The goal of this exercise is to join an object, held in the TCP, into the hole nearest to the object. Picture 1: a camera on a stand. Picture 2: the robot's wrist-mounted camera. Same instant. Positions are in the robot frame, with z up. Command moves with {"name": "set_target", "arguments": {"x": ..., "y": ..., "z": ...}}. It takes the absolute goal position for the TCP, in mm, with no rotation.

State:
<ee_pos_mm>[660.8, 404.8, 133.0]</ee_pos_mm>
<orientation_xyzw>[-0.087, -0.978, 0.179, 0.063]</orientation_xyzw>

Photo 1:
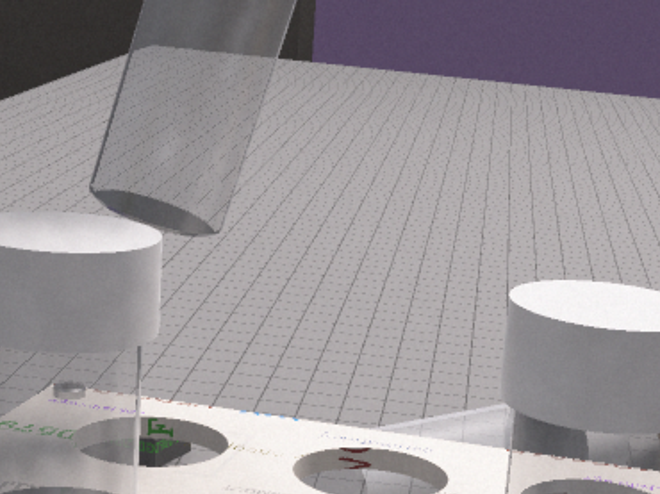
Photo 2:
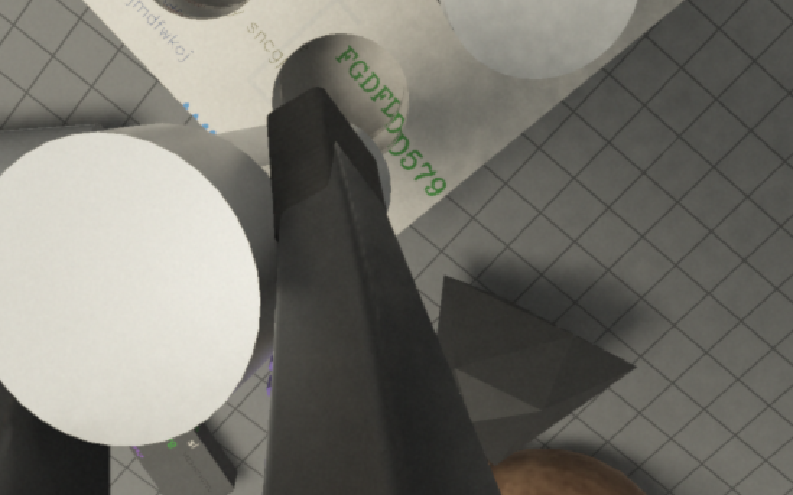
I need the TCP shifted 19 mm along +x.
{"name": "set_target", "arguments": {"x": 679.8, "y": 404.8, "z": 133.0}}
